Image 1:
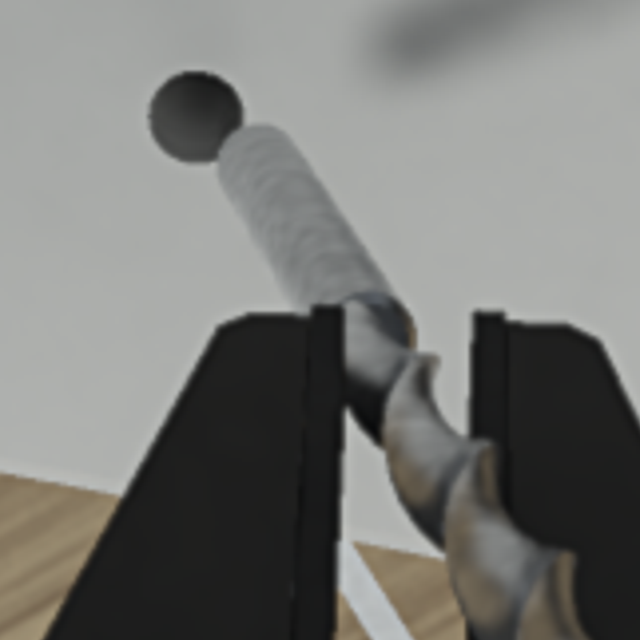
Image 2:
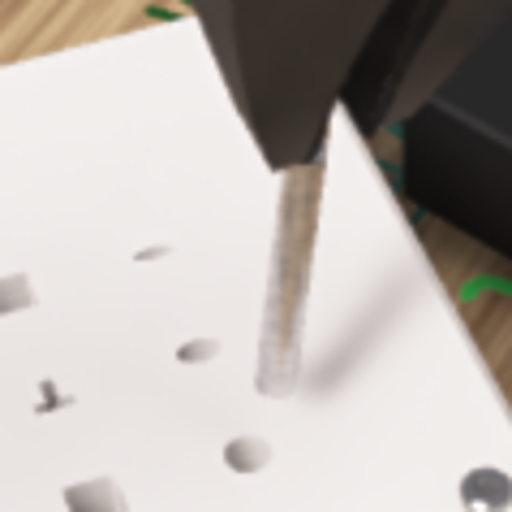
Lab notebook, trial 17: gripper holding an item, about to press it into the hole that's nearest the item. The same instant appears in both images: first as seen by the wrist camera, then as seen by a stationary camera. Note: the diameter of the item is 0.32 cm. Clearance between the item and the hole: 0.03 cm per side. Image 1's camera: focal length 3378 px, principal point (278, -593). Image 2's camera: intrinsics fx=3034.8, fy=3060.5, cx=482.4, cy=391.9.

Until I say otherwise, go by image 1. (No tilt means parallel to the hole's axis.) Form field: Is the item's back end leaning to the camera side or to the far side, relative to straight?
The back end leans 5.9° to the camera side.

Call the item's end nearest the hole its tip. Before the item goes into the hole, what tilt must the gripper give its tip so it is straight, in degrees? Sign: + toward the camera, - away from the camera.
+5.9°

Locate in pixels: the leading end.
(257, 163)

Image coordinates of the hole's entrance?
(196, 117)

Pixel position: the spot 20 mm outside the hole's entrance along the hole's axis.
(154, 299)

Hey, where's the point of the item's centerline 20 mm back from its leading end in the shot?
(356, 324)

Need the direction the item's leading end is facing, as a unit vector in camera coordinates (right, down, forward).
[-0.17, -0.04, 0.99]

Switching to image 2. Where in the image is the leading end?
(274, 389)

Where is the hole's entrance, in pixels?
(247, 454)

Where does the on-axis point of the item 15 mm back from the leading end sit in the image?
(295, 229)

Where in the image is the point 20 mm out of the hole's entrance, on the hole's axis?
(232, 272)

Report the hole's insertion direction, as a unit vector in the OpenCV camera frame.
[0.00, 0.67, 0.75]

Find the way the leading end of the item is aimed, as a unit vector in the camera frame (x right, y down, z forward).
[-0.15, 0.77, 0.62]

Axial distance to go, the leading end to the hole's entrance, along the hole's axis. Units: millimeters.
6 mm

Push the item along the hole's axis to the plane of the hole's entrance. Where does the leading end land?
(277, 439)

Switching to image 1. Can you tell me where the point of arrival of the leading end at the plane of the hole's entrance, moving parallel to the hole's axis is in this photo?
(265, 116)

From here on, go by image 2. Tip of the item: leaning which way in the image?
Left

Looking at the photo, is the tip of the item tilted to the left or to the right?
To the left.
